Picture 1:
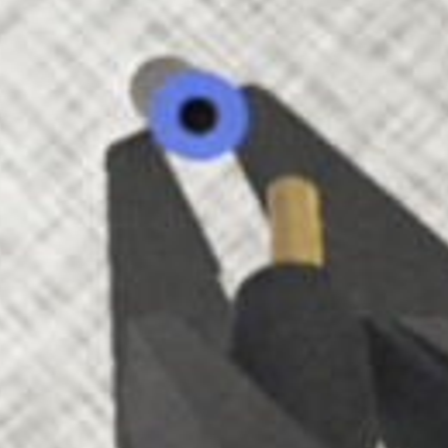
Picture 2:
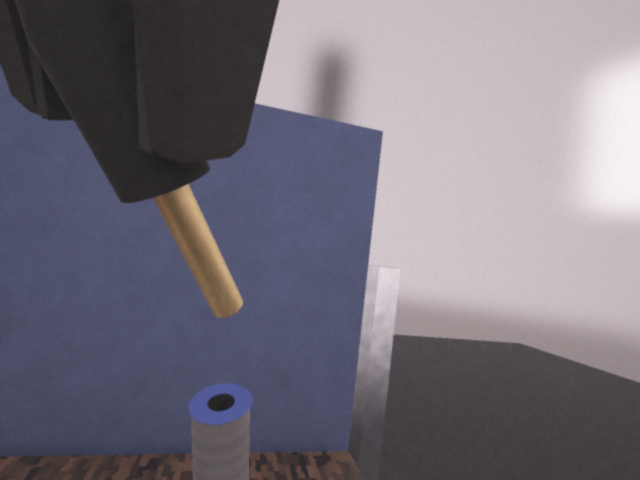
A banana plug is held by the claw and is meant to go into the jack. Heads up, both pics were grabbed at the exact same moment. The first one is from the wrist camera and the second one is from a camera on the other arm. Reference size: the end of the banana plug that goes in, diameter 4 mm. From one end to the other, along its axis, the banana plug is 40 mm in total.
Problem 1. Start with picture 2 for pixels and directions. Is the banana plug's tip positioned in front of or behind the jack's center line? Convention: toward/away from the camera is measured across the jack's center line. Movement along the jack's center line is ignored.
In front
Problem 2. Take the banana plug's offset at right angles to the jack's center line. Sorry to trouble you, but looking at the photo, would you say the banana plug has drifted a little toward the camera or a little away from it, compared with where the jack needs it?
toward
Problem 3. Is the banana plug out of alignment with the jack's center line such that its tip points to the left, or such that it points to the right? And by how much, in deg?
21.7° right
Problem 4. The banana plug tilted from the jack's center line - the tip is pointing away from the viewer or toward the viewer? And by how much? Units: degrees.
10.8° away
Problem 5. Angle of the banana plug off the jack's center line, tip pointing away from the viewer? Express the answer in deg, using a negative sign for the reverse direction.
10.8
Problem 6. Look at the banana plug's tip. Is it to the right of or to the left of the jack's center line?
Right
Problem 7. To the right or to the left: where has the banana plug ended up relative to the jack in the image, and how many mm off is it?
To the right, 1 mm
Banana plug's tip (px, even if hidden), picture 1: [291, 192]
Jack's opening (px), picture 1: [197, 115]
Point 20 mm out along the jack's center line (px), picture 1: [234, 144]
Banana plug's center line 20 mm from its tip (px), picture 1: [297, 327]
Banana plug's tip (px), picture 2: [230, 310]
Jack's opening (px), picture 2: [221, 402]
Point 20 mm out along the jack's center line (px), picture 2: [220, 283]
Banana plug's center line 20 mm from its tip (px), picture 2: [158, 165]
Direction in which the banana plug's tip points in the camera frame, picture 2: [0.26, 0.85, 0.45]
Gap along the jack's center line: 1.9 cm
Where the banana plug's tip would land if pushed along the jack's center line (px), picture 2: [229, 432]
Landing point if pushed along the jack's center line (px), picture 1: [250, 159]
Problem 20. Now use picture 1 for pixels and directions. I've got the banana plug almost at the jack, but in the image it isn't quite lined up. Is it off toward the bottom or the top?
bottom
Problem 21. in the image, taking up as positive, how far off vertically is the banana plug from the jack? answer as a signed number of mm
-4 mm
